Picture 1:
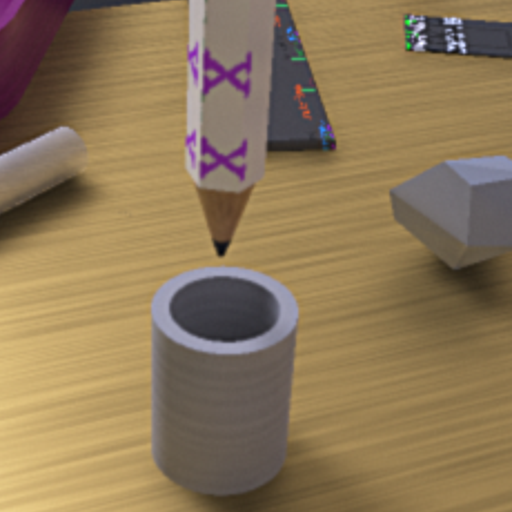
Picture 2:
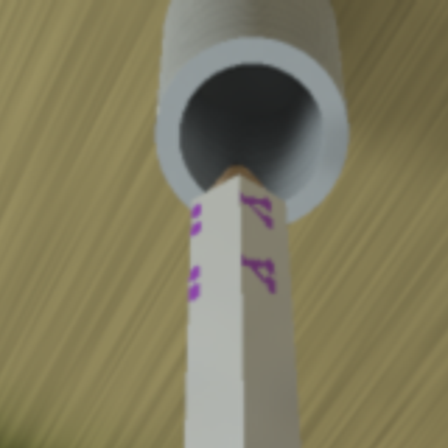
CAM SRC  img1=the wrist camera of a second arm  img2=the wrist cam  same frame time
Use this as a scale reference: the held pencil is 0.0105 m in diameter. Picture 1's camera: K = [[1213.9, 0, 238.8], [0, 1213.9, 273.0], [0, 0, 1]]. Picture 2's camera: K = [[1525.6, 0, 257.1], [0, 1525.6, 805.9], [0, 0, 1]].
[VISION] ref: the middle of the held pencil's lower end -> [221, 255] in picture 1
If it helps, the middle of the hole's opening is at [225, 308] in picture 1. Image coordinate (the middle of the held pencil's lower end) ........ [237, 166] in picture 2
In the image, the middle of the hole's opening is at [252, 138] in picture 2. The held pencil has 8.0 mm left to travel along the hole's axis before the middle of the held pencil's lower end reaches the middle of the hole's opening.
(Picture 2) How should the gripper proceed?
It's lined up and straight, so guide it straight in.
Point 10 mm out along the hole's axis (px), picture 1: [227, 248]
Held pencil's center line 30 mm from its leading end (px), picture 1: [230, 54]
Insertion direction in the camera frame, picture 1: [-0.04, 0.82, 0.57]
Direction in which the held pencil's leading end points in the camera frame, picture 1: [-0.05, 0.82, 0.57]
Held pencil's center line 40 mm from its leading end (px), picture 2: [240, 377]
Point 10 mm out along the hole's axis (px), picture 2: [252, 181]
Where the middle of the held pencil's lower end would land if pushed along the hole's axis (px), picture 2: [237, 133]
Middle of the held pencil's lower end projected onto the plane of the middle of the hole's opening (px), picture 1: [219, 302]
